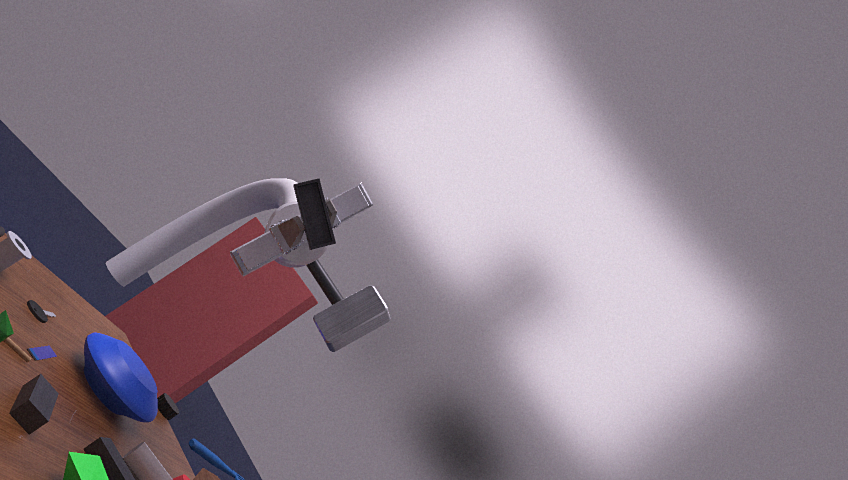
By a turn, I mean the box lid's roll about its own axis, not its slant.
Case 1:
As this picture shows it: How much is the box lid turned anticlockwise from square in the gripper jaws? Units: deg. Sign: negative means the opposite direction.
-14
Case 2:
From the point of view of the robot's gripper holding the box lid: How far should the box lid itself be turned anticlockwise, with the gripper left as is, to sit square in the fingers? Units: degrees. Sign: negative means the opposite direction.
-14
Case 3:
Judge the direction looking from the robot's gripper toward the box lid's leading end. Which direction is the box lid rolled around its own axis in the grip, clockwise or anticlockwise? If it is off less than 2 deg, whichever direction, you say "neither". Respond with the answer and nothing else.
Anticlockwise
